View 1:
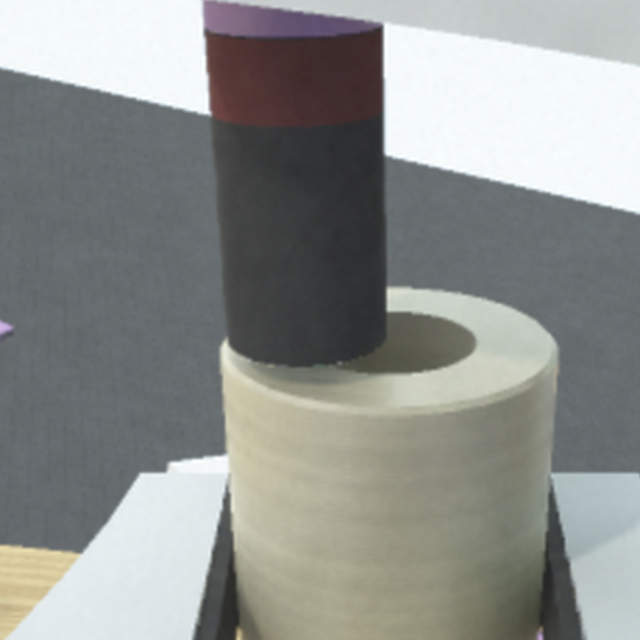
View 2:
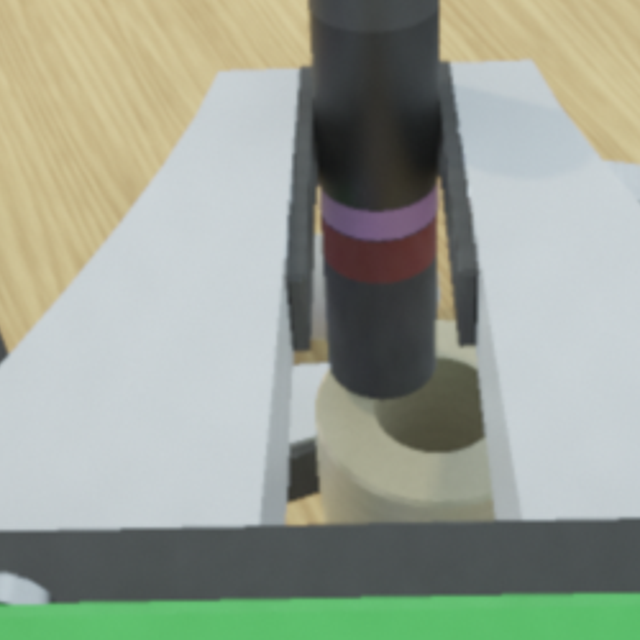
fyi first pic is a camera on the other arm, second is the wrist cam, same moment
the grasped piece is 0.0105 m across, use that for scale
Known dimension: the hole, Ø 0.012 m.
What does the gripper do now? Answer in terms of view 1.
Shift the grasped piece 0.55 cm to the right and 0.33 cm further from the camera. Then guide it straight in.
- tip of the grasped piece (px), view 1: (307, 341)
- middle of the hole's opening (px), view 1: (389, 341)
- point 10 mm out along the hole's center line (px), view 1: (389, 194)
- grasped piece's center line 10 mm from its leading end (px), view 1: (300, 187)
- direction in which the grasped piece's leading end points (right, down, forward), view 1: [0.01, 0.88, 0.48]
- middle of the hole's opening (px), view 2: (435, 403)
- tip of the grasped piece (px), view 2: (382, 362)
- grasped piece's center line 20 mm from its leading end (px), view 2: (378, 197)
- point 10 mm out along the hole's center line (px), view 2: (435, 325)
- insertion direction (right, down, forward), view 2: [0.05, 0.84, 0.55]
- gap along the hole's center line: 0.13 cm
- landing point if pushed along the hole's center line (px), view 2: (382, 371)
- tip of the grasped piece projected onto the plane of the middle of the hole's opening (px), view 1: (307, 360)
